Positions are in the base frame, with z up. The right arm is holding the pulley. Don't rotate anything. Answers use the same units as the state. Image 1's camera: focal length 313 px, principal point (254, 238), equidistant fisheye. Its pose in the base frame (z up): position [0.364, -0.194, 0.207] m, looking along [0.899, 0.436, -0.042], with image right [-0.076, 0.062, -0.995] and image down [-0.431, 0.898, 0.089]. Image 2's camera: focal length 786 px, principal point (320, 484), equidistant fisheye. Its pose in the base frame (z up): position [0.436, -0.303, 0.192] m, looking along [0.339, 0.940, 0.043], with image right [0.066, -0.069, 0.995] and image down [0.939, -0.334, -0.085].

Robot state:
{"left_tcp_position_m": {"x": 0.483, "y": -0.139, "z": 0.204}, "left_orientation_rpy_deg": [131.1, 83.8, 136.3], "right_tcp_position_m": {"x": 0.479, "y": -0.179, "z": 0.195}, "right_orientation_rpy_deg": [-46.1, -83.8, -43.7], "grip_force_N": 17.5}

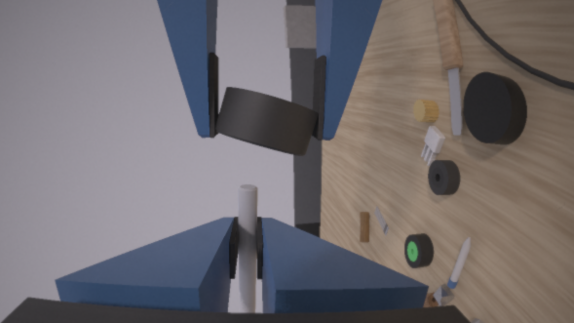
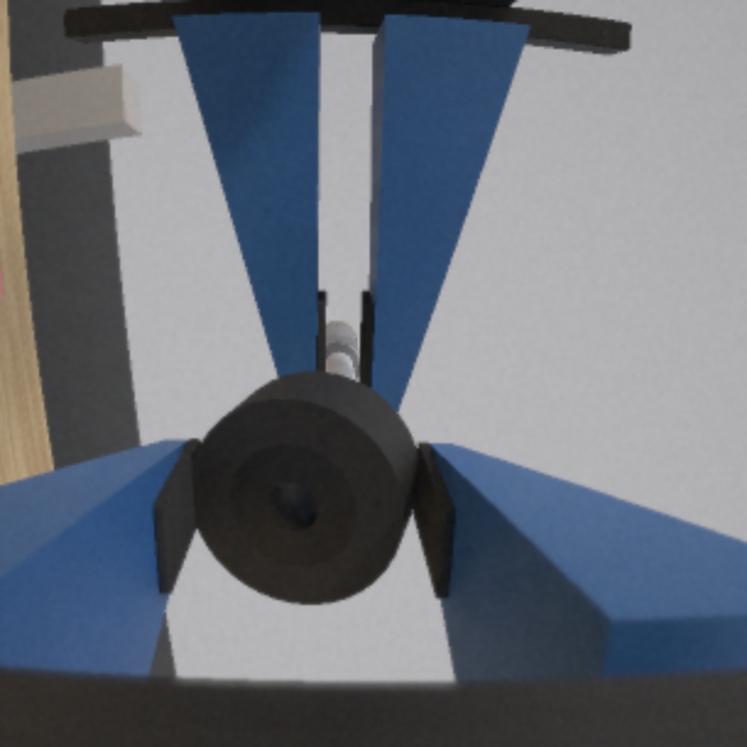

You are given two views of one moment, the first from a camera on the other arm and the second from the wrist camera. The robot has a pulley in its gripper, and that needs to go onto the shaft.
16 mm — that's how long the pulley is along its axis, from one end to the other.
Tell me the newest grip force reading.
17.5 N
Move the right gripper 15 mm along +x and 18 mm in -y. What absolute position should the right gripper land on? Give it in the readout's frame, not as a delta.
{"x": 0.494, "y": -0.197, "z": 0.195}
